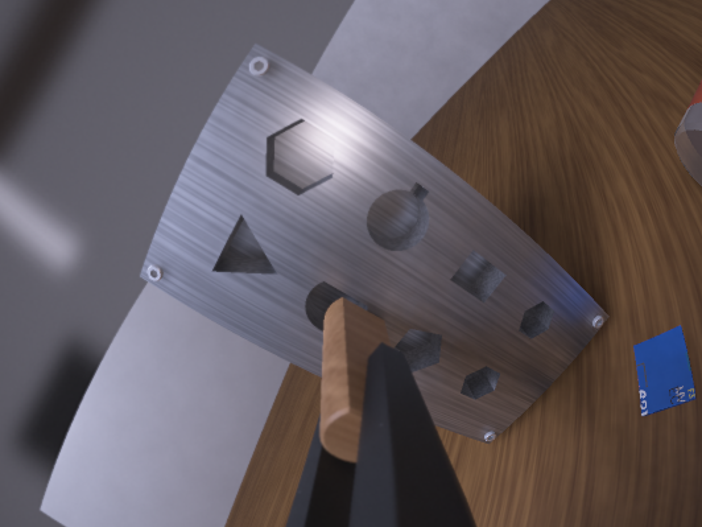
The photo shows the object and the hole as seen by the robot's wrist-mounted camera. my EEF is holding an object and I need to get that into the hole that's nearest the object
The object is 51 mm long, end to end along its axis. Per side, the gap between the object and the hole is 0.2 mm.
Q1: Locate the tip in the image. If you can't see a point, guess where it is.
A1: (354, 320)

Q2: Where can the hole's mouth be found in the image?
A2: (336, 307)

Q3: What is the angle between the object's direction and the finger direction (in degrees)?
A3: 4.3 deg

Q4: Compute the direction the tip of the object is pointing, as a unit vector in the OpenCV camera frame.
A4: [-0.07, -0.37, 0.93]

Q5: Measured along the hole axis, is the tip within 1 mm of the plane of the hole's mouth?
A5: Yes

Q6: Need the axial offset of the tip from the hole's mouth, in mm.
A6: 0.2 mm

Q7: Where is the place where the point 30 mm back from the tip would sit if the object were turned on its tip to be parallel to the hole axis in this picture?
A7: (360, 378)

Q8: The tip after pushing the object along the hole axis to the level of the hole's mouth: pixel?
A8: (354, 320)

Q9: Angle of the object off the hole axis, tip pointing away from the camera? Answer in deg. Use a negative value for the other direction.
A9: 0.0

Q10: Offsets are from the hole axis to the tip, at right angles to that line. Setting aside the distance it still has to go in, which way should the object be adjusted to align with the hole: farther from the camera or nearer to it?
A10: Nearer

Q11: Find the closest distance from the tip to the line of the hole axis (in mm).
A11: 7.9 mm
